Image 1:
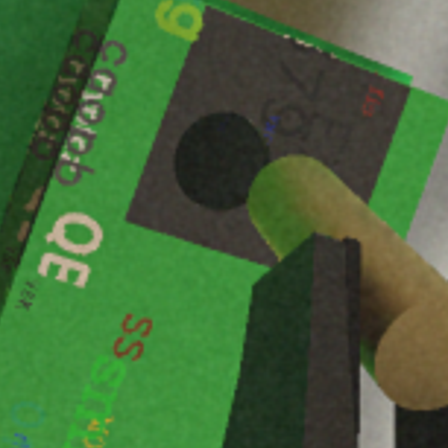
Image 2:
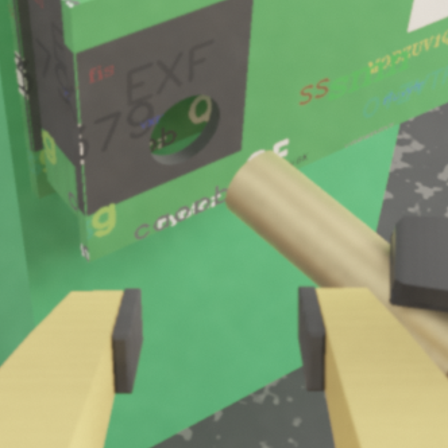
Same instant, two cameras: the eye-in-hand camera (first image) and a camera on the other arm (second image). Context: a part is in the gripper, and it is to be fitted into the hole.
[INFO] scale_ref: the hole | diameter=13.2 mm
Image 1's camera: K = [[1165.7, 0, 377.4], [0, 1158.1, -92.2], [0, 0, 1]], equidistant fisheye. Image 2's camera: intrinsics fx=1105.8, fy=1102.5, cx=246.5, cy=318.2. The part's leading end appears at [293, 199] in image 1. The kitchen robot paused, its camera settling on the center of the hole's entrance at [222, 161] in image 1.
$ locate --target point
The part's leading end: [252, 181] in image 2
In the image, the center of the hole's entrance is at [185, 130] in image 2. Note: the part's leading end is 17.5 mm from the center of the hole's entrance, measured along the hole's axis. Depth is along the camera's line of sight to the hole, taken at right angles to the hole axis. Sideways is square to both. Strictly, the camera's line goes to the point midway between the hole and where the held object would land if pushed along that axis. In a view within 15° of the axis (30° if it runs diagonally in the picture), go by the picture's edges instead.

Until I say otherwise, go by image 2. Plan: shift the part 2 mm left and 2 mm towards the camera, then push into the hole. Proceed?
Not yet. That move goes the wrong way. Tilt the part's back end 6° left and 6° towards the camera, pivoting on its tip. Shift the part 2 mm left and 2 mm away from the camera. Then guide it straight in.
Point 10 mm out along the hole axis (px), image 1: [248, 176]
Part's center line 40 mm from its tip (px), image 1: [426, 346]
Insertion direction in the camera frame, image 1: [-0.44, 0.02, 0.90]
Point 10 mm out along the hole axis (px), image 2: [220, 168]
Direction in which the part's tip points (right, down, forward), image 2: [-0.68, -0.62, 0.39]
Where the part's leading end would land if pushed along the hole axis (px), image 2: [187, 114]
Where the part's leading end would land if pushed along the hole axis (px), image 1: [243, 171]
